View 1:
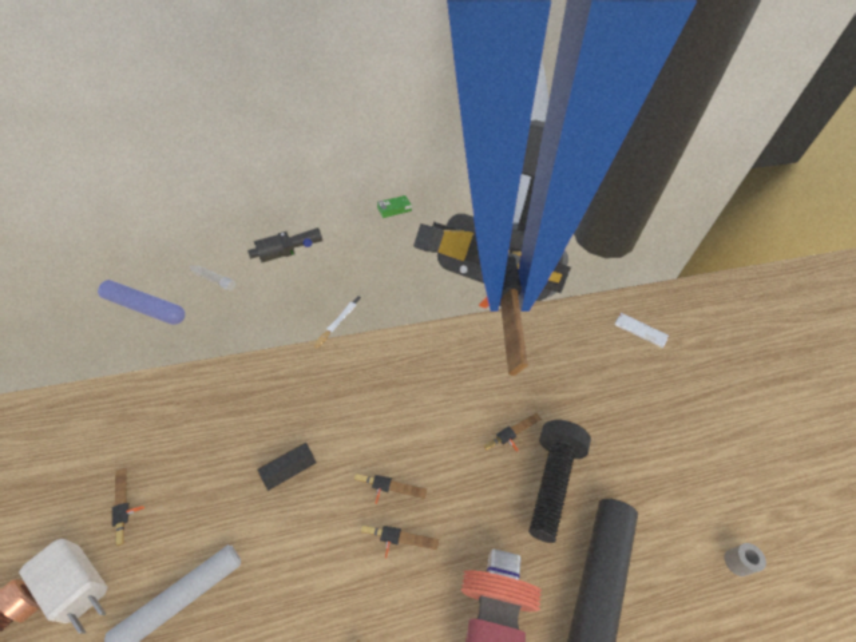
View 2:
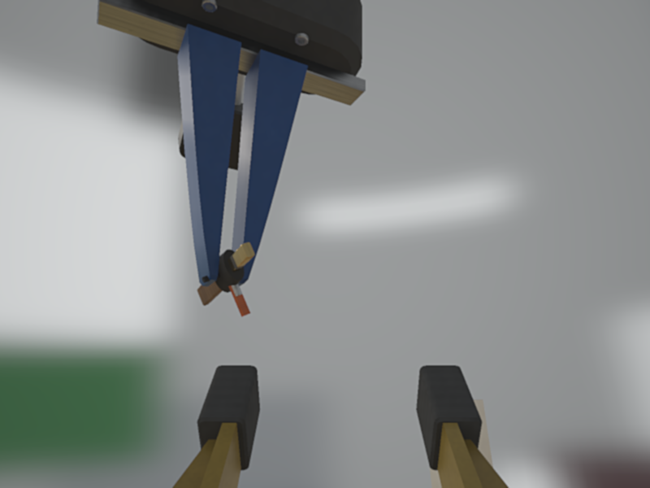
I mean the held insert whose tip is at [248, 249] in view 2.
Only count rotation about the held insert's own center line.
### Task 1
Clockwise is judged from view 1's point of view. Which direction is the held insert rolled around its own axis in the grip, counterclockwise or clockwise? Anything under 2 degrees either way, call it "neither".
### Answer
clockwise
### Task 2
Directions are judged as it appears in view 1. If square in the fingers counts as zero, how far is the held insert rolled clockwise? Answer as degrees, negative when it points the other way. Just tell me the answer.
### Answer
26.8
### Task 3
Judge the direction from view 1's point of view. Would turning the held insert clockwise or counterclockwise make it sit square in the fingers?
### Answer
counterclockwise
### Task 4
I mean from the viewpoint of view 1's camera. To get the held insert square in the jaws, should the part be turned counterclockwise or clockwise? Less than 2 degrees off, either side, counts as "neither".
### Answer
counterclockwise
